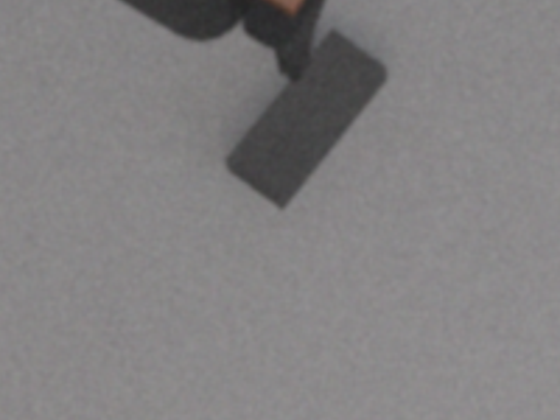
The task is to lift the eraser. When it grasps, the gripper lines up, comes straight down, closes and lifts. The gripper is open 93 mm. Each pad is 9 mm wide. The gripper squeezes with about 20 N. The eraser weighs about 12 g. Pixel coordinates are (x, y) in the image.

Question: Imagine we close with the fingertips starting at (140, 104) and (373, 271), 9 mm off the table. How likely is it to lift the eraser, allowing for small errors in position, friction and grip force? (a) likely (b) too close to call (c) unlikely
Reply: b
